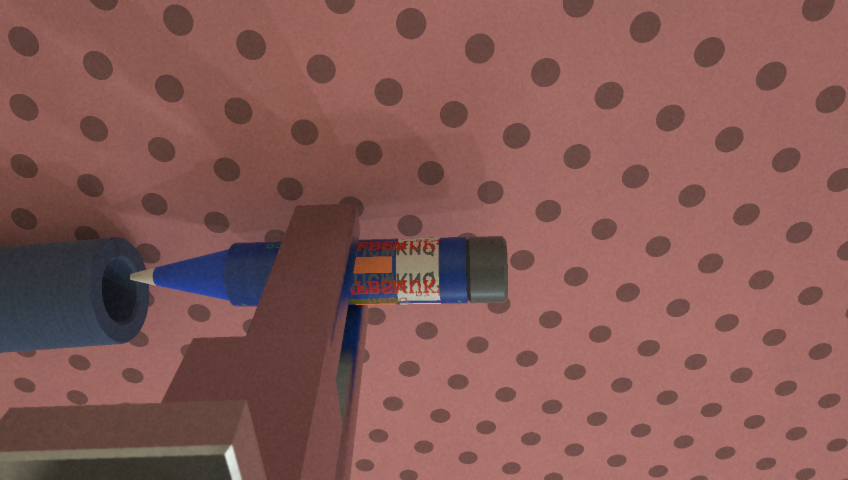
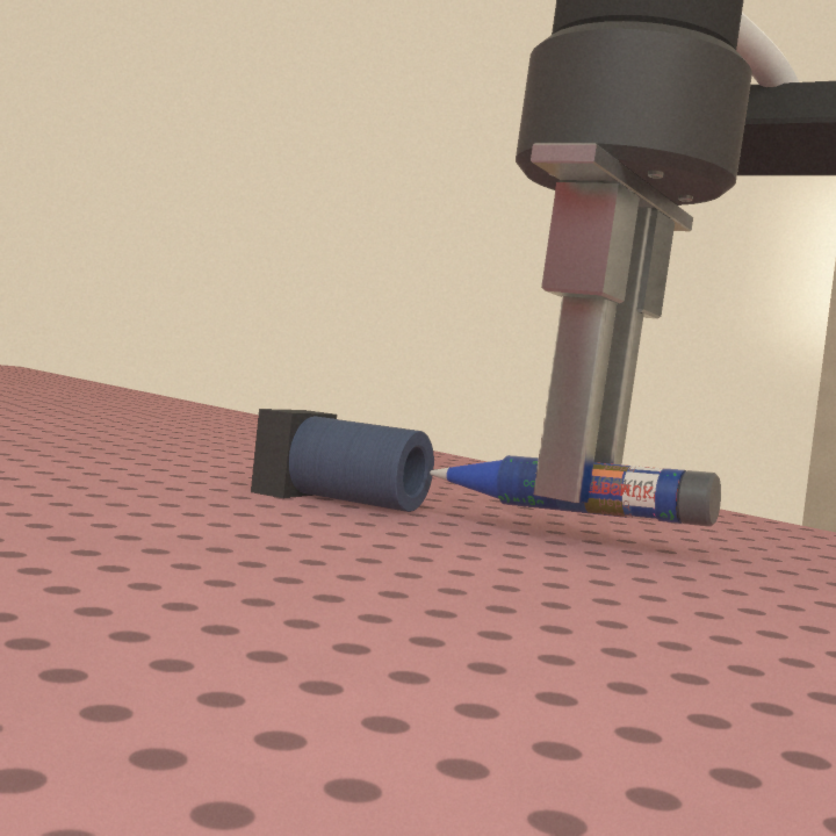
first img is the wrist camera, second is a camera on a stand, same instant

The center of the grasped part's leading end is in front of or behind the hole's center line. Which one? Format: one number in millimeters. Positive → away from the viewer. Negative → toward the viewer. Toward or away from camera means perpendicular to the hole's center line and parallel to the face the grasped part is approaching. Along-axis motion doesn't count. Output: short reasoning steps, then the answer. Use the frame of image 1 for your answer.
Image 1: leading end at (131, 276), hole at (122, 290)
Image 2: leading end at (431, 472), hole at (415, 471)
Let g be the gap along the axis, d the offset away from image 1's camera, and s the offset downward in image 1
s ≈ -3.6 mm
In image 1 it looks 2.6 mm out along the axis: 0.86 g + 0.5 d + 0.01 s = 2.6
In image 2 it looks -0.5 mm across the axis (down is positive): 0.89 d - 0.46 s = -0.5
Solving: g = 4.5 mm, d = -2.4 mm
So: -2.4

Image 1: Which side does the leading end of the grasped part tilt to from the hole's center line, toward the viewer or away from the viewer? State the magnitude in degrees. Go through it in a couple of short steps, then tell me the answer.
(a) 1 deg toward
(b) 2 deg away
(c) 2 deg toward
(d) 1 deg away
If it were straight, the grasped part would be seen about 61° from end-on
It's seen about 59° from end-on
Its rear end leans 61 - 59 = 2° toward the viewer, so its leading end points away from the viewer
So: b

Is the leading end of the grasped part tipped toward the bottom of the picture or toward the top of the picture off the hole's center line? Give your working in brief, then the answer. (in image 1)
Leading end at (131, 276)
50 mm back along its center line: (302, 273)
If it were straight, that would be at (303, 262)
The difference has a component of 10.4 px toward the bottom of the picture
At about 3.59 px/mm, that's 10.4 / 3.59 = 2.9 mm
Its rear end leans asin(2.9 / 50) = 3° that way, so its leading end points toward the top of the picture
So: up
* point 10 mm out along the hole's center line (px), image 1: (155, 287)
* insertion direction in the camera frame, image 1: [-0.99, 0.08, 0.07]
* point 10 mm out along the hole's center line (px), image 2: (439, 475)
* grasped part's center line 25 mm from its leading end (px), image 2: (491, 478)
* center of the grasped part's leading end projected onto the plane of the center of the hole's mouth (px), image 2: (421, 471)
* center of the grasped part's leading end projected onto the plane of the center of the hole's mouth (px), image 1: (117, 278)

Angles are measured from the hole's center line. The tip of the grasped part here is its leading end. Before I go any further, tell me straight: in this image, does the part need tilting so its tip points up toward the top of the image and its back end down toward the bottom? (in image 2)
Yes

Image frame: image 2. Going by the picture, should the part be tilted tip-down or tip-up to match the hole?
tip-up
